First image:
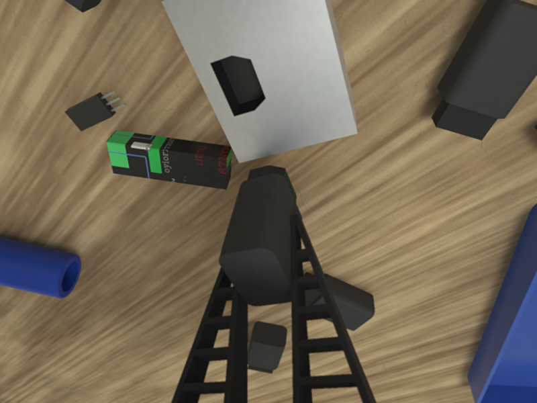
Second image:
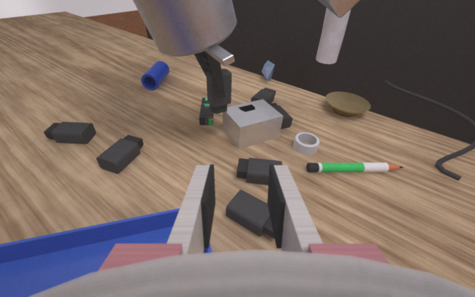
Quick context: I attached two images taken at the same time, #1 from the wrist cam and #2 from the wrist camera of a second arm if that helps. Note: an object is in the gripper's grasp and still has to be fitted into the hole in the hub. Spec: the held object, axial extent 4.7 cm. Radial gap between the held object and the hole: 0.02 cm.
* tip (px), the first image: (275, 185)
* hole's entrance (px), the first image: (240, 85)
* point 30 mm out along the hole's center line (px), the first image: (221, 126)
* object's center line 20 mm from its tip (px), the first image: (269, 219)
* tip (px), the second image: (219, 110)
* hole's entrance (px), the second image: (247, 108)
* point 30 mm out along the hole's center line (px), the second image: (249, 87)
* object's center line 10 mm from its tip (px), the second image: (219, 102)
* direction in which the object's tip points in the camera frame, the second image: [-0.04, 0.77, 0.64]
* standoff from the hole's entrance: 6.4 mm
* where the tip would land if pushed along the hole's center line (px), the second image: (219, 114)
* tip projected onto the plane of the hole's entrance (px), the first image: (276, 176)
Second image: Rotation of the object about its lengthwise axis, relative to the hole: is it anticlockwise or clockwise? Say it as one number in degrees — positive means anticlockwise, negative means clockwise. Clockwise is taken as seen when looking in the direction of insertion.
1
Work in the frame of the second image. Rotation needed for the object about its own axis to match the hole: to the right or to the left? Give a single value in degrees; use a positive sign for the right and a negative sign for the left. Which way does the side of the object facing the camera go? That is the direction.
-1
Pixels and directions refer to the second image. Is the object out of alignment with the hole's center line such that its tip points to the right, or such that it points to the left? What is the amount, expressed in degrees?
0°
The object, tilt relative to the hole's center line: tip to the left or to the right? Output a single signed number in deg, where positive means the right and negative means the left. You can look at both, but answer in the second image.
0
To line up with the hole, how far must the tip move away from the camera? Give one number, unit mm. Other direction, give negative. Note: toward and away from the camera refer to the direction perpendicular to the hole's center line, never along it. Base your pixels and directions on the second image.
18.7
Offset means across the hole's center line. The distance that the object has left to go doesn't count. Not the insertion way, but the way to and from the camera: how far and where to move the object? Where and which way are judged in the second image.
18.7 mm farther from the camera
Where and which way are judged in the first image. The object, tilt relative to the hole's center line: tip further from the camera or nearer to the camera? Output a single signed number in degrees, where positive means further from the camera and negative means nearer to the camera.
0
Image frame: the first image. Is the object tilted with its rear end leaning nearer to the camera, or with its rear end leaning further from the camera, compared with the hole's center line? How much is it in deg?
0°
